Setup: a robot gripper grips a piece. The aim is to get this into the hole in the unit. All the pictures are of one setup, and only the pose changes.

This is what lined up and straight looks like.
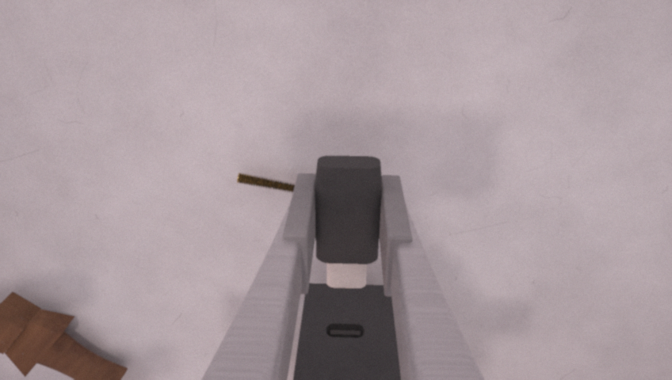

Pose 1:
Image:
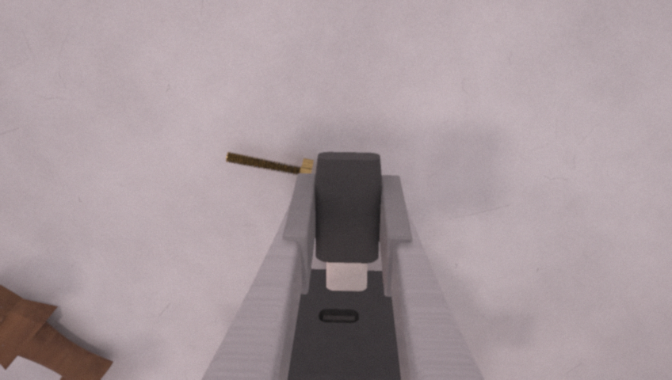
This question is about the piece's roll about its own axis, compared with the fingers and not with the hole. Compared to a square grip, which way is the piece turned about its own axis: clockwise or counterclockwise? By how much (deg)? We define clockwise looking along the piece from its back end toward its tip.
0°
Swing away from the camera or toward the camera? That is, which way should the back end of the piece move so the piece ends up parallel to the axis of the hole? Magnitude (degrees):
Toward, 7°
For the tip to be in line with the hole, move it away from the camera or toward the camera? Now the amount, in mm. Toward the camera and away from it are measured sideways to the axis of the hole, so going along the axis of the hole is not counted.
Toward, 1.4 mm
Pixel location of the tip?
[346, 286]

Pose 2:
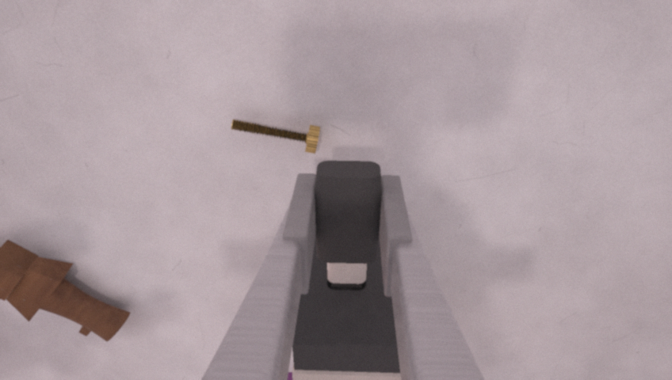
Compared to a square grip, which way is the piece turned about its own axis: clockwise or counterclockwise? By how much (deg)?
0°
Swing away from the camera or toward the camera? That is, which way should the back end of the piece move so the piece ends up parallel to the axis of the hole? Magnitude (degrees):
0°
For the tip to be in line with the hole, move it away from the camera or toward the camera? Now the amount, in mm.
Away, 0.2 mm
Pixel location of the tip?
[346, 276]

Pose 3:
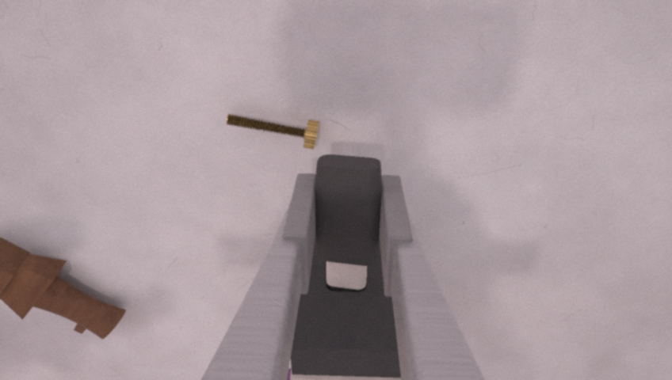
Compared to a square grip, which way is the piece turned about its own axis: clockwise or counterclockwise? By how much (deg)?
Clockwise, 9°
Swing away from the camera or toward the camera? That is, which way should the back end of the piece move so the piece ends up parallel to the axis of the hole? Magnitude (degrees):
Toward, 10°
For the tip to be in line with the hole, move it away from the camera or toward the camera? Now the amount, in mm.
0.0 mm
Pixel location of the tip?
[346, 282]

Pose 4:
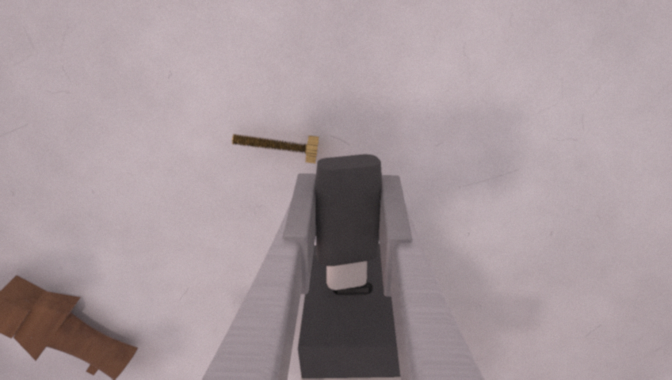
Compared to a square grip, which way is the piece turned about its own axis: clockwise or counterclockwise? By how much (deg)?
Counterclockwise, 17°
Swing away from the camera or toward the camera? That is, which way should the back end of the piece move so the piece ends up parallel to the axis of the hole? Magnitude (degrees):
Toward, 1°
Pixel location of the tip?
[346, 282]

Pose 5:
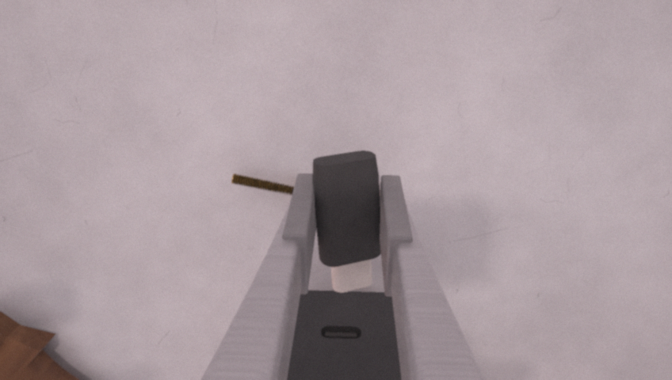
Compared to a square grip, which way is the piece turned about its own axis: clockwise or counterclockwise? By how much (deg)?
Counterclockwise, 19°
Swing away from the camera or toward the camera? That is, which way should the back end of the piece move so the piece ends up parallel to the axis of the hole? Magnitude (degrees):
Away, 2°
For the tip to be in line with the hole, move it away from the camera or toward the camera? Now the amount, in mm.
Toward, 3.1 mm
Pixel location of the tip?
[352, 285]

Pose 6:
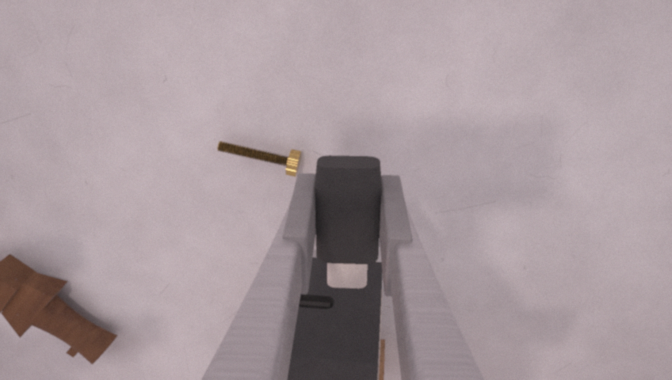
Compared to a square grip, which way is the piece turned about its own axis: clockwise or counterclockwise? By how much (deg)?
Clockwise, 1°
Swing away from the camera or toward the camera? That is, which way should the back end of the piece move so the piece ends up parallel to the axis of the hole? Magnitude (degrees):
0°
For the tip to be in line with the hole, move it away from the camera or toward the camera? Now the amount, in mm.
Away, 1.9 mm
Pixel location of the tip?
[347, 282]

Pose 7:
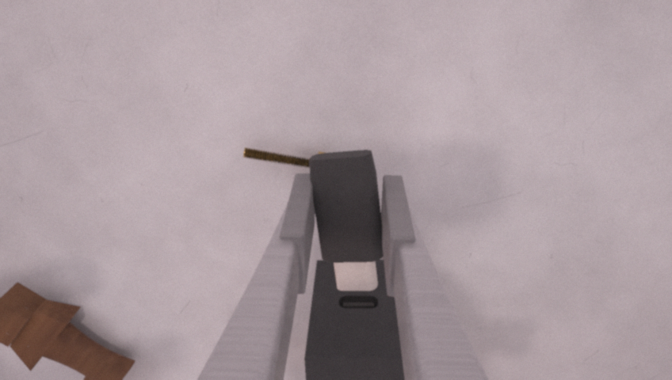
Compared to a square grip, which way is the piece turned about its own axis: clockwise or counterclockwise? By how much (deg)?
Clockwise, 12°
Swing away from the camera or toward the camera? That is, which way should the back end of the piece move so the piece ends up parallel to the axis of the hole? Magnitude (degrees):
Toward, 8°
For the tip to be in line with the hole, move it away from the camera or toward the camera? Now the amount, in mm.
Away, 4.4 mm
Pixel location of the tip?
[357, 286]
